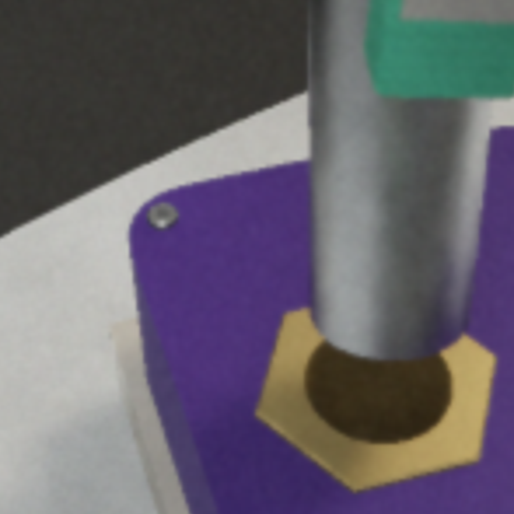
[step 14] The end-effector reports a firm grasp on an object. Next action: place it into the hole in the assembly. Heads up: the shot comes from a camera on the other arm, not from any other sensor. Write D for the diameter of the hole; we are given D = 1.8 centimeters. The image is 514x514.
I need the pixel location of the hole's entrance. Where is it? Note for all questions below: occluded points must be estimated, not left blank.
[379, 381]
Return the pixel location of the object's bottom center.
[389, 311]
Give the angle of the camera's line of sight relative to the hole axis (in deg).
35.7°
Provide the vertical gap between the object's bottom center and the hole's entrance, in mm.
13.5 mm
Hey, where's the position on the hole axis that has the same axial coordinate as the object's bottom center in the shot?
[389, 312]
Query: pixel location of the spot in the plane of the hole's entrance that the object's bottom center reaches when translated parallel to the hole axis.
[379, 381]
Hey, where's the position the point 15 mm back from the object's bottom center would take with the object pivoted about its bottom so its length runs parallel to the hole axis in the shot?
[403, 221]
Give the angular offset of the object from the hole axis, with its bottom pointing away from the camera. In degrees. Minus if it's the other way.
-15.1
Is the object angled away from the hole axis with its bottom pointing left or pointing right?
right
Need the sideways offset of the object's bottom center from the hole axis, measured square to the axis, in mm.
0.1 mm
